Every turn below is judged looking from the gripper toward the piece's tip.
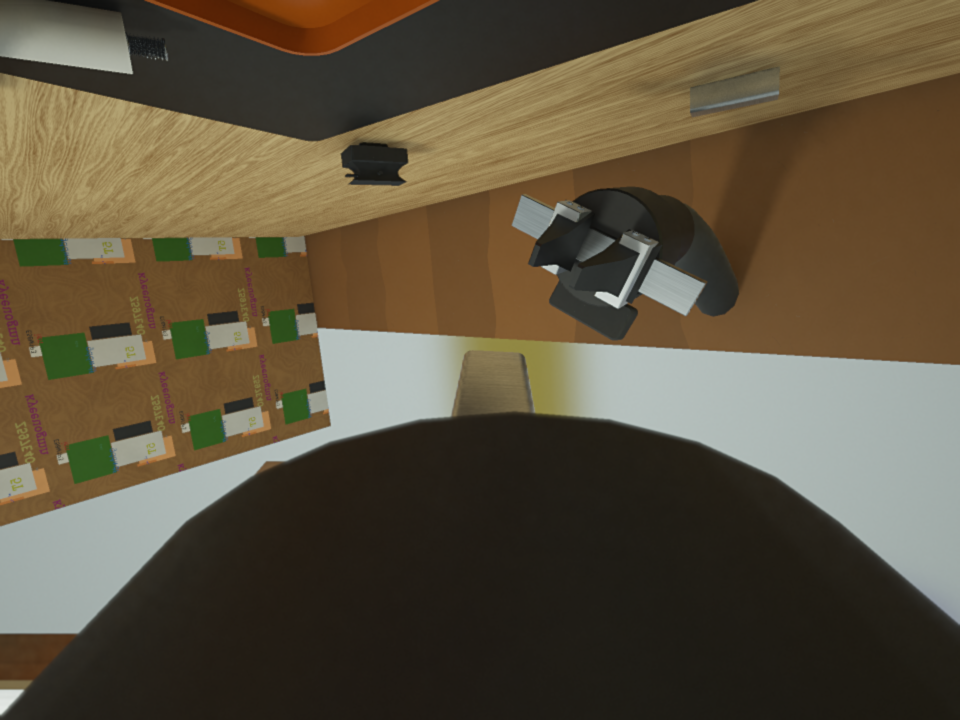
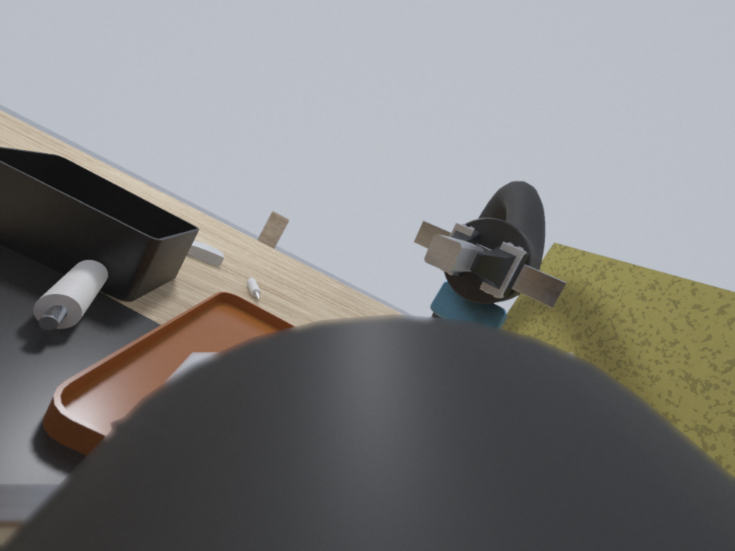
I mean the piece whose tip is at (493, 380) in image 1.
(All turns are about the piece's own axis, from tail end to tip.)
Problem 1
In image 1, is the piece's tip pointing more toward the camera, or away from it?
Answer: away
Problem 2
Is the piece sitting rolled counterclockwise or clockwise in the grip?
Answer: clockwise
